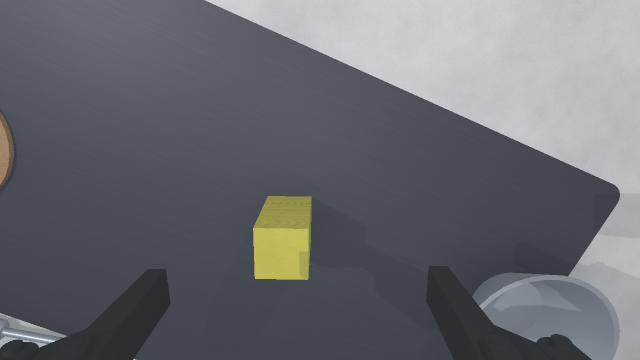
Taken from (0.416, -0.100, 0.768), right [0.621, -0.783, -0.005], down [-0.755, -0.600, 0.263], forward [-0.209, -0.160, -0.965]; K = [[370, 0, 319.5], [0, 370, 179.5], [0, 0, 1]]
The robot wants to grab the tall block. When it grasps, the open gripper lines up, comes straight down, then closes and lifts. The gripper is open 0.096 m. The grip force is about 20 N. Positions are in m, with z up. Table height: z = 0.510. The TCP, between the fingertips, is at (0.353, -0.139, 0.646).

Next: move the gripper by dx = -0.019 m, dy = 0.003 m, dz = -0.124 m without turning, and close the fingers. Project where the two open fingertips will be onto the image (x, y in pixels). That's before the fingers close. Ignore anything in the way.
(219, 208) and (356, 206)

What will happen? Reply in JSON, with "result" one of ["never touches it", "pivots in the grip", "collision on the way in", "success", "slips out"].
{"result": "success"}
